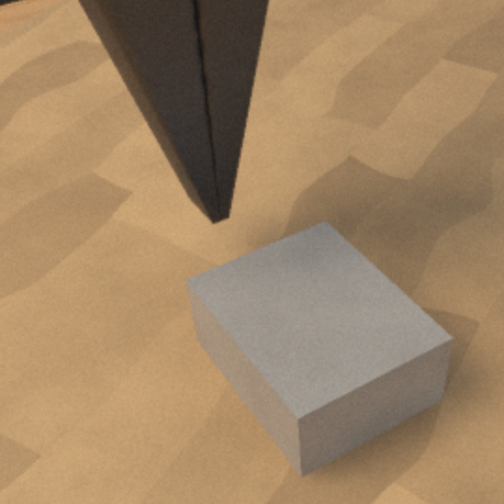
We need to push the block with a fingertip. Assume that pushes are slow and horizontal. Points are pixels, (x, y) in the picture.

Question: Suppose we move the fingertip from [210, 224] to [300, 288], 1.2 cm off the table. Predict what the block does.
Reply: It slides, and turns clockwise by about 5° (seen from above).
